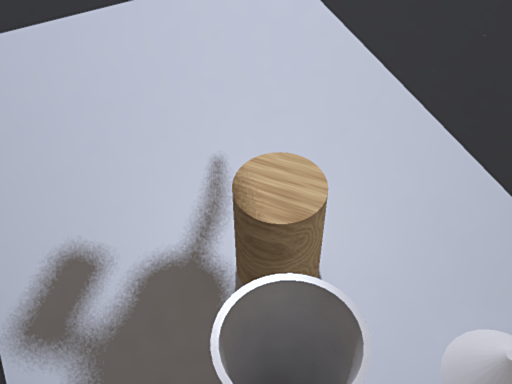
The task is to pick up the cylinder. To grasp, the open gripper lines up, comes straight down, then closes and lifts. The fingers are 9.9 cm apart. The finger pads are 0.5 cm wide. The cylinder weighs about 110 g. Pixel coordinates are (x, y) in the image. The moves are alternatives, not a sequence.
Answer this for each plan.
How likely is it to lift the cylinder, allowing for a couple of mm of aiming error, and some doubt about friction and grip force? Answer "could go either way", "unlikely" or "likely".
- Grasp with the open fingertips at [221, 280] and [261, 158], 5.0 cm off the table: unlikely
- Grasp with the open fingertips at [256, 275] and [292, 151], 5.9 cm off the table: likely
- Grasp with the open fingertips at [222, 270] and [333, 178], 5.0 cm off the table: likely
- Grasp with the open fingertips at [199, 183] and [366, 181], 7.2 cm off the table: likely
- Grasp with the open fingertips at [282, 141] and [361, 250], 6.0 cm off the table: unlikely
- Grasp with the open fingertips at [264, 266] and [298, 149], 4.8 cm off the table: likely
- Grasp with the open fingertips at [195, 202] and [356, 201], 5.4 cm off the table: likely
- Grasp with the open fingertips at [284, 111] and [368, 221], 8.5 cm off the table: unlikely
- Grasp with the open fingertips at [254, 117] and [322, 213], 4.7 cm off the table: unlikely
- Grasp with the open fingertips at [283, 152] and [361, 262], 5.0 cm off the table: unlikely
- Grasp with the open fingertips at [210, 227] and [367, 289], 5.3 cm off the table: unlikely
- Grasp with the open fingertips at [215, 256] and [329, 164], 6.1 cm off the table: likely
